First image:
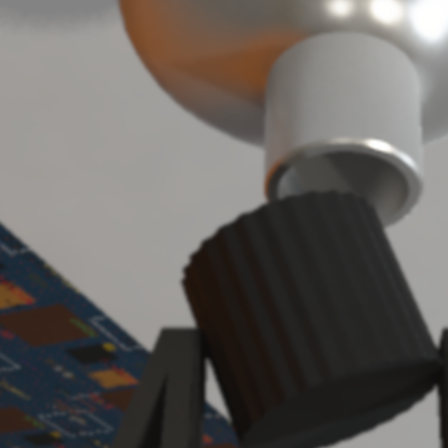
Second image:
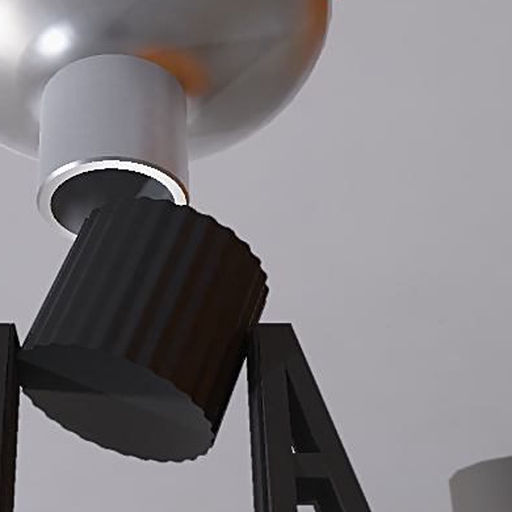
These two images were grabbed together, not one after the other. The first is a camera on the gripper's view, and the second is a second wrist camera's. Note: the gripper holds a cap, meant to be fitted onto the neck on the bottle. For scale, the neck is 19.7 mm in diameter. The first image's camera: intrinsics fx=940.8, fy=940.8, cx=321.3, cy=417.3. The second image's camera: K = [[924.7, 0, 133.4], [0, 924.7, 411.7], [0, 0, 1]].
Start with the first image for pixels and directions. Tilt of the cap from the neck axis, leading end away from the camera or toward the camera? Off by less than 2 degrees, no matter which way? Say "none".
toward
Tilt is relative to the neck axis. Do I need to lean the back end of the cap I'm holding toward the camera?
Yes.
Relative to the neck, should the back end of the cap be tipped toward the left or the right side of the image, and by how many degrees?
Toward the left side, 21 degrees
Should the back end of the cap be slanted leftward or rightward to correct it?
It should be slanted leftward.
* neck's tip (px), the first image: [343, 193]
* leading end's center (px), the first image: [280, 254]
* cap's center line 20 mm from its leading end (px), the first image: [340, 402]
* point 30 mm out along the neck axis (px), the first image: [345, 417]
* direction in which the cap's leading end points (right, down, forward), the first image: [-0.35, -0.89, 0.29]
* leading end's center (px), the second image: [173, 267]
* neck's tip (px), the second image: [113, 207]
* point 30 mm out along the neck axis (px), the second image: [110, 423]
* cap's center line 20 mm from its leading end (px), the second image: [115, 399]
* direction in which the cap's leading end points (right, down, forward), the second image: [0.35, -0.83, 0.43]
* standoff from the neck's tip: 8.9 mm
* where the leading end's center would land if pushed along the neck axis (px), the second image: [172, 208]
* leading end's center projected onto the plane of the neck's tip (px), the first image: [281, 192]
